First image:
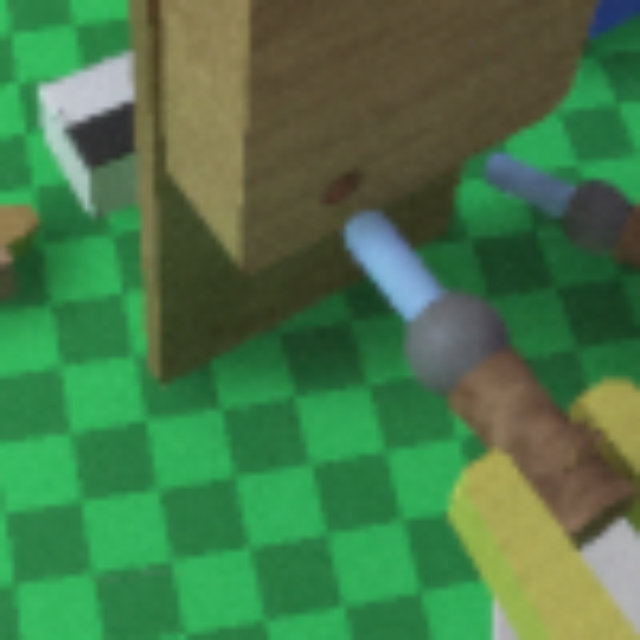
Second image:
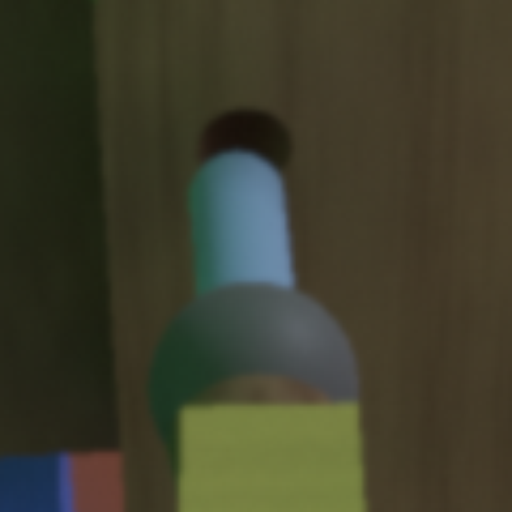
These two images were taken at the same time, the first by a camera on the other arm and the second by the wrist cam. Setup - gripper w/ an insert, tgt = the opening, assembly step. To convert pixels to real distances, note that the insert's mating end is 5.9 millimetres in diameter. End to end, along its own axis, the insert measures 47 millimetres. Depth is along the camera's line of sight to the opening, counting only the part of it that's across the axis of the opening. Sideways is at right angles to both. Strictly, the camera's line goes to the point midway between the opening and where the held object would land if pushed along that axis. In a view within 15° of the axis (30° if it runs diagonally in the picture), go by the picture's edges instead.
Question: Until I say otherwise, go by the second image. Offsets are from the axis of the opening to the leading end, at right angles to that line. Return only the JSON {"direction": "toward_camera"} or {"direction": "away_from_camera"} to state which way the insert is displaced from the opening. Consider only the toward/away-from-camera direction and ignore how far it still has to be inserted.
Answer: {"direction": "toward_camera"}
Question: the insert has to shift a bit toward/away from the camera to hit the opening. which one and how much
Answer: away, 0.9 mm
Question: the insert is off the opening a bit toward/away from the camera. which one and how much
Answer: toward, 0.9 mm
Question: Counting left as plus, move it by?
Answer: -0.8 mm
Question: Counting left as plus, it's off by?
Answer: 0.8 mm
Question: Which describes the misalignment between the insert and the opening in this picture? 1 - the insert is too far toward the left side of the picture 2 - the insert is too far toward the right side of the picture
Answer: 1
